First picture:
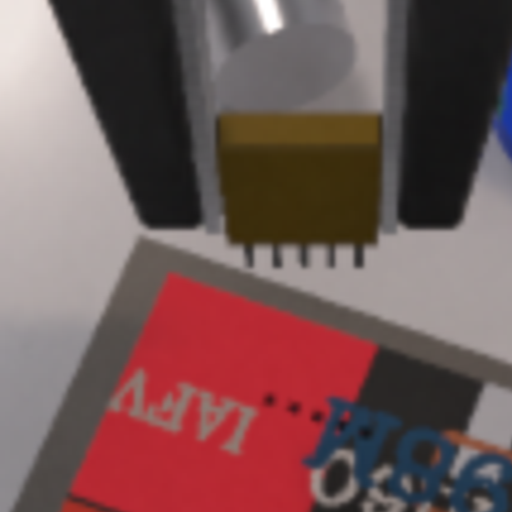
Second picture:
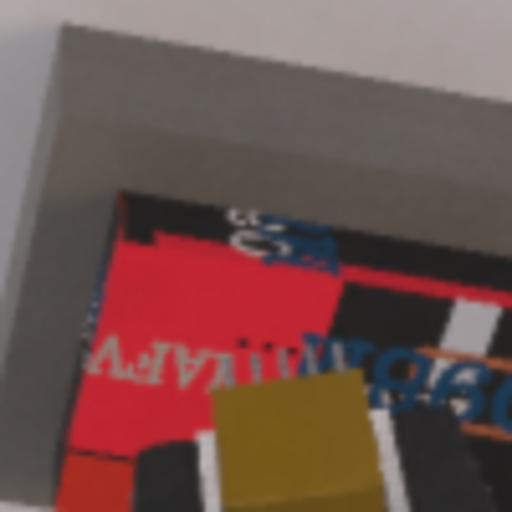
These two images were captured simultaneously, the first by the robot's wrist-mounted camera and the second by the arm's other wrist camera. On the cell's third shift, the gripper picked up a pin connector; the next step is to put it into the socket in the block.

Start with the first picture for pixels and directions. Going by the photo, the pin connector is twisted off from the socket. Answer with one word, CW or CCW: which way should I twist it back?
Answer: CW

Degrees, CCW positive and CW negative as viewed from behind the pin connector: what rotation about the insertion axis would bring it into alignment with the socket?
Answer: -21°

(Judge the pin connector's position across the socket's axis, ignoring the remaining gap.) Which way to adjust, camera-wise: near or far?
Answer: Near.

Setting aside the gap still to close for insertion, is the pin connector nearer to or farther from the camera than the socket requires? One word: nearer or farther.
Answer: farther

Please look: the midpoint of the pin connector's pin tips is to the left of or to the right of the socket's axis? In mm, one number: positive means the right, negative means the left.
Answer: -0.7

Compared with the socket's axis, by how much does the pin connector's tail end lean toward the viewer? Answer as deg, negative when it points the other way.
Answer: 0
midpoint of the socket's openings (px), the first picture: (317, 416)
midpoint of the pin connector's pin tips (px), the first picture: (304, 264)
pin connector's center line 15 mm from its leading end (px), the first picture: (301, 183)
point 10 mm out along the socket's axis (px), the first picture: (316, 374)
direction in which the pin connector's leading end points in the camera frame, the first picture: [0.00, 0.30, 0.95]
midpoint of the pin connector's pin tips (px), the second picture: (281, 352)
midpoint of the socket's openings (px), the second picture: (292, 352)
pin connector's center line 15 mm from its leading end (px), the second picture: (296, 448)
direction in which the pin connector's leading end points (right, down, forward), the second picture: [0.04, -0.52, 0.85]
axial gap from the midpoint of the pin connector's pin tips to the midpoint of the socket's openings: 13.9 mm
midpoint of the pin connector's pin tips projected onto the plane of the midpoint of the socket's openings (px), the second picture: (270, 274)
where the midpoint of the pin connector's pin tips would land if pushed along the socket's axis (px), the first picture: (307, 328)

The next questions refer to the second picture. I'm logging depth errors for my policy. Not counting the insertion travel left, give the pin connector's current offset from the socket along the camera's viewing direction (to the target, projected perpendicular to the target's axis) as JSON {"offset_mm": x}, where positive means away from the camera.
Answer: {"offset_mm": -9.6}

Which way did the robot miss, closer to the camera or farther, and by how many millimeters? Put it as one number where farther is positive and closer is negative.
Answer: -9.6 mm
